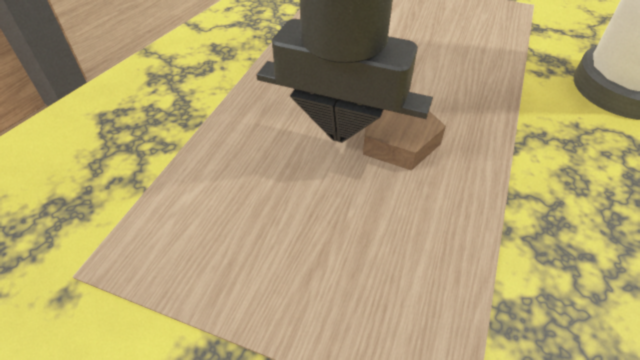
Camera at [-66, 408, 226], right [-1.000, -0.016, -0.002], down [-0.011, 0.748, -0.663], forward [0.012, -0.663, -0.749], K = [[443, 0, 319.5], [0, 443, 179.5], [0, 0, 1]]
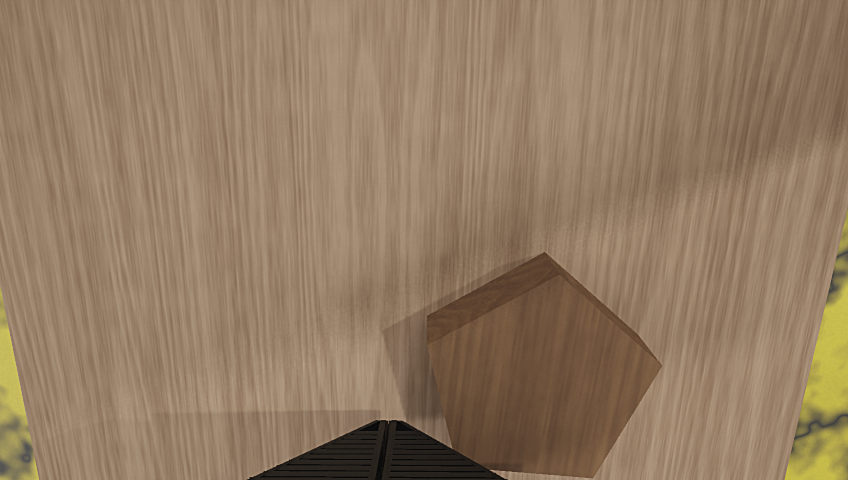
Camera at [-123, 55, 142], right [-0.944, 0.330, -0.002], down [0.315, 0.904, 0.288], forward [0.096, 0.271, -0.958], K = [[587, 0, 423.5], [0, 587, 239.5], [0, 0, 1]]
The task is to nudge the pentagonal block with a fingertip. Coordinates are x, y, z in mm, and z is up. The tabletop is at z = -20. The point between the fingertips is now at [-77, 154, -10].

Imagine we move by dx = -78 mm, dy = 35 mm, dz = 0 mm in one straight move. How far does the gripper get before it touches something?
About 7 mm
